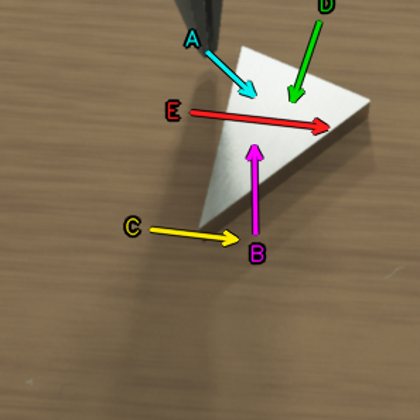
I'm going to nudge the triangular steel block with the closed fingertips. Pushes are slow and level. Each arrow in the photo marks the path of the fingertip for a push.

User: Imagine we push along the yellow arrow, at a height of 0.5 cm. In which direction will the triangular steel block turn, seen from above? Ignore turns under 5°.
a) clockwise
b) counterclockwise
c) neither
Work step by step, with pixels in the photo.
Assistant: The push goes from (151, 229) to (236, 239).
In the photo, it goes mostly right.
The center of mass is at (273, 129).
The push's line passes below the center of mass.
Pushing right, below the center of mass, turns it counterclockwise.
Answer: b
